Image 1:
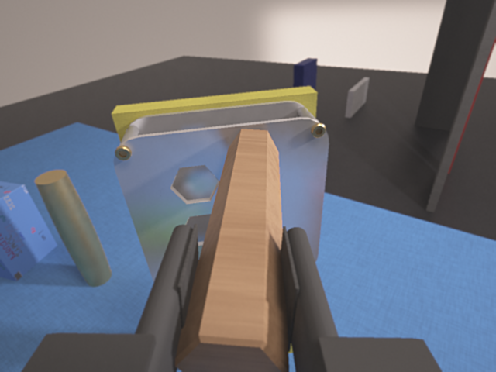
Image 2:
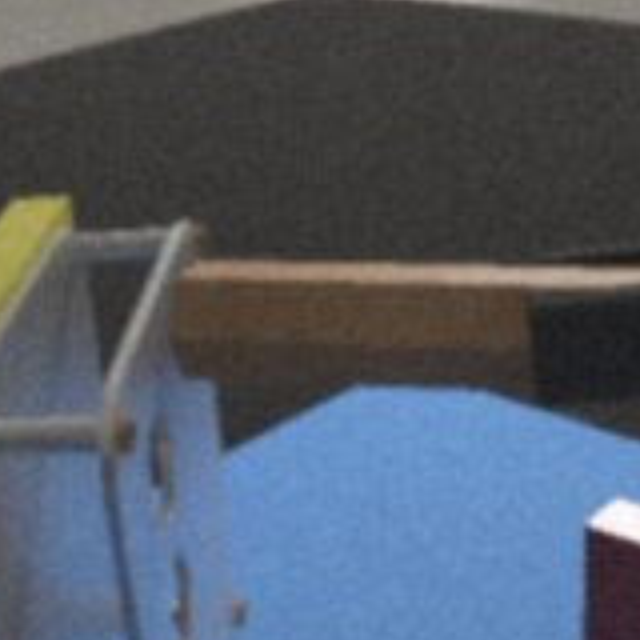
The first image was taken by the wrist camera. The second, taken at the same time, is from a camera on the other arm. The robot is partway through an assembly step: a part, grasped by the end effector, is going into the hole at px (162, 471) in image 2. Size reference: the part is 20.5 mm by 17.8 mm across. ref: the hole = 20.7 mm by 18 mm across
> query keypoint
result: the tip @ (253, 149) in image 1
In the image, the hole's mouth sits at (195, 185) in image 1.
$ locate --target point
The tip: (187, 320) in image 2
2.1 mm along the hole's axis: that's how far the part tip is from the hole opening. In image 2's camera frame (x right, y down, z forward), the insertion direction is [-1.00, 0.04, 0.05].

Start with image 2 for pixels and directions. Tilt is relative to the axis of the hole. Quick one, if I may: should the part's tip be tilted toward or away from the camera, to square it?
Toward

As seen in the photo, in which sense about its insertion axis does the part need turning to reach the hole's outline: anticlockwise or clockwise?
anticlockwise

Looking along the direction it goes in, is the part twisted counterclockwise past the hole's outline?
No.

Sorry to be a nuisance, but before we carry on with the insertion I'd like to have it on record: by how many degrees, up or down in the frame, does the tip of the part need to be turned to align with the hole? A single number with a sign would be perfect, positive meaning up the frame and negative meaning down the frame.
-4°

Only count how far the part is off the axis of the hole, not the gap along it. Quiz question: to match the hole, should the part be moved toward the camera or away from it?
Toward it

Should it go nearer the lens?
Yes

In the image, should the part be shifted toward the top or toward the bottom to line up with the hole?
Toward the bottom

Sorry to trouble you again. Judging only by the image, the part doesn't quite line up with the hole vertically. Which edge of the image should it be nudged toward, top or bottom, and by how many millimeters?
Bottom, 24.4 mm

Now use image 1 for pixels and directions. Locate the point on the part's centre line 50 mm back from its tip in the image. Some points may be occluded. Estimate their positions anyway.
(244, 230)

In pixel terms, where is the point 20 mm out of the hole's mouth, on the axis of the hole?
(195, 213)

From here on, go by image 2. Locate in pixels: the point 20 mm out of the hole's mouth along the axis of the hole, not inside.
(288, 466)

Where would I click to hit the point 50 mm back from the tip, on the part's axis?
(480, 328)

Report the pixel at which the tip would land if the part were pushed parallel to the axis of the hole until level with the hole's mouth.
(174, 320)

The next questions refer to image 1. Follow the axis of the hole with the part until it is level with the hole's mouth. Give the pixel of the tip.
(252, 147)
